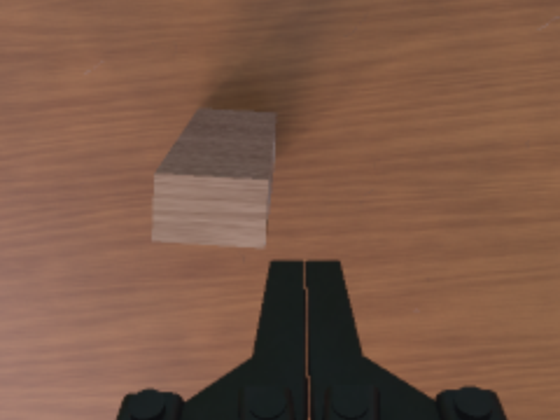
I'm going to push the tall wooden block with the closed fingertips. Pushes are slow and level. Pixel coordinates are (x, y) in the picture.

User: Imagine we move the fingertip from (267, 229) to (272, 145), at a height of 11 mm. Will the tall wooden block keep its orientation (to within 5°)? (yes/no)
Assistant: no
